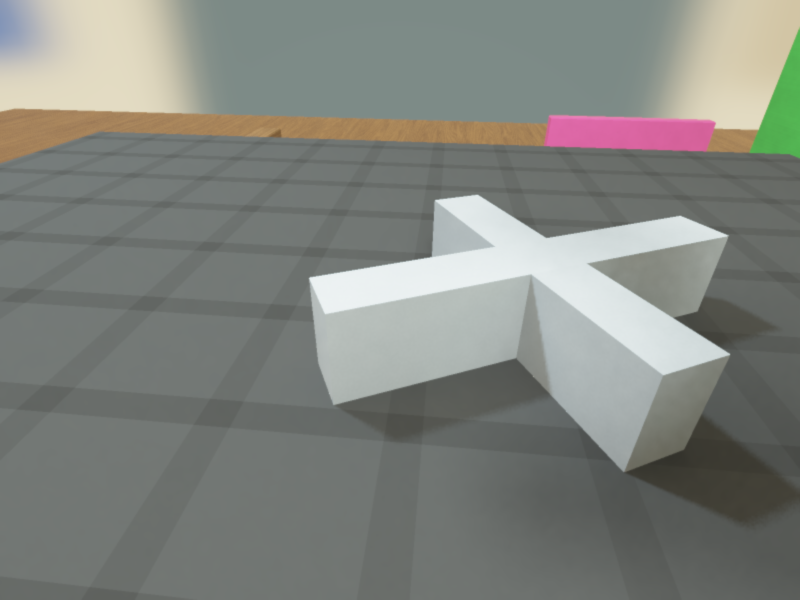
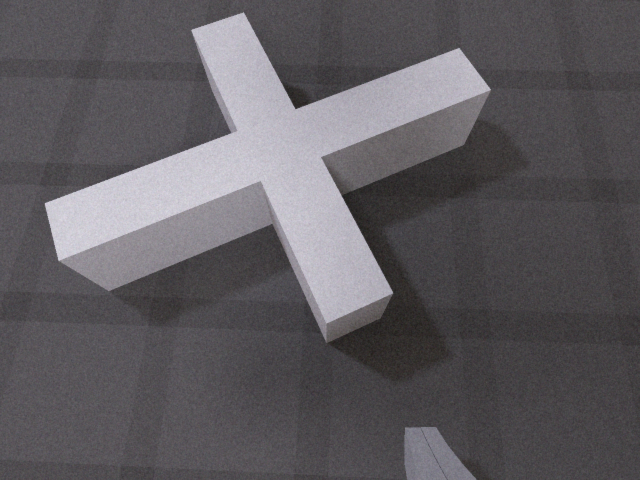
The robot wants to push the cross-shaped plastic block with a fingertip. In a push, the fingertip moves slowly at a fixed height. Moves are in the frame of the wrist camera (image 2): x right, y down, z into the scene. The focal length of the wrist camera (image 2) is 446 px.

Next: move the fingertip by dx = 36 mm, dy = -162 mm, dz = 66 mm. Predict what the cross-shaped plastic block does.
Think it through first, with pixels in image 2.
The push goes from [419, 442] to [467, 9].
In image 2, it goes mostly up.
The center of mass is at [283, 170].
The push's line passes right of the center of mass.
Pushing up, right of the center of mass, turns it counterclockwise.
Answer: It slides, and turns counterclockwise by about 15° (seen from above).
